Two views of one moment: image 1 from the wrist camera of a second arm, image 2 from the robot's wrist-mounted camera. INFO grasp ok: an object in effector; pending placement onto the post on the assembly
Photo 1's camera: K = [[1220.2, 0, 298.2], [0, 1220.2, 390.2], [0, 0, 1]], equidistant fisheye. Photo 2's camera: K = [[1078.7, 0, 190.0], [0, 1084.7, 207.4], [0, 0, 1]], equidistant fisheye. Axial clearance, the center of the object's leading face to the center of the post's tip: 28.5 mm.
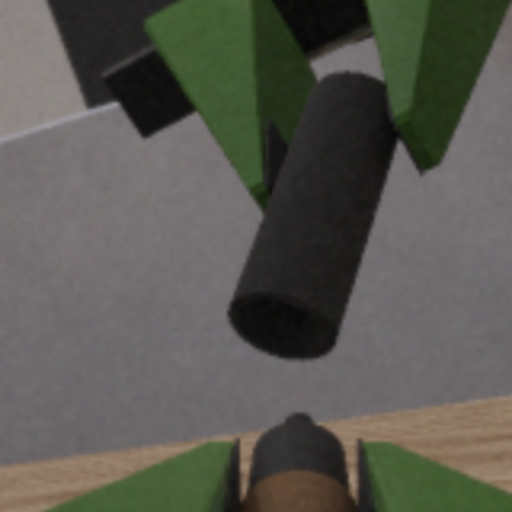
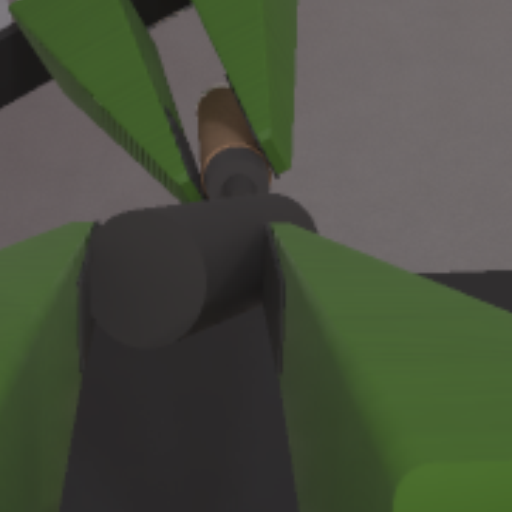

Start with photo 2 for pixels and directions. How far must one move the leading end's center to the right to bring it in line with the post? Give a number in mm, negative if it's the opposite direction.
-3.8
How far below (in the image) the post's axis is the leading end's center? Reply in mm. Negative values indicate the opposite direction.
+1.2
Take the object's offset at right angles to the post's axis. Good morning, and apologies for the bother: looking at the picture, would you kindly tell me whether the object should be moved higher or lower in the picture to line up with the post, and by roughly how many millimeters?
Higher, by 1.2 mm
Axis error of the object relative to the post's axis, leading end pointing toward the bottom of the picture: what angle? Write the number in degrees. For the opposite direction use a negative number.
+10
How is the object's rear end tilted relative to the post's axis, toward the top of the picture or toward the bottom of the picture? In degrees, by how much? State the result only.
10° up
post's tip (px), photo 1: [298, 424]
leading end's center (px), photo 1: [281, 328]
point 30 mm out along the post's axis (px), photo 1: [298, 308]
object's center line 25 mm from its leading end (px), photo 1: [320, 215]
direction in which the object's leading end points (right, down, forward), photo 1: [-0.26, 0.82, -0.51]
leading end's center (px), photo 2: [270, 245]
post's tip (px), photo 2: [240, 199]
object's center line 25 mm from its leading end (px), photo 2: [218, 259]
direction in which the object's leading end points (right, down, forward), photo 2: [0.39, -0.05, 0.92]
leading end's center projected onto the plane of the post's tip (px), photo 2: [259, 204]
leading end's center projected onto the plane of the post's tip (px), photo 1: [279, 439]
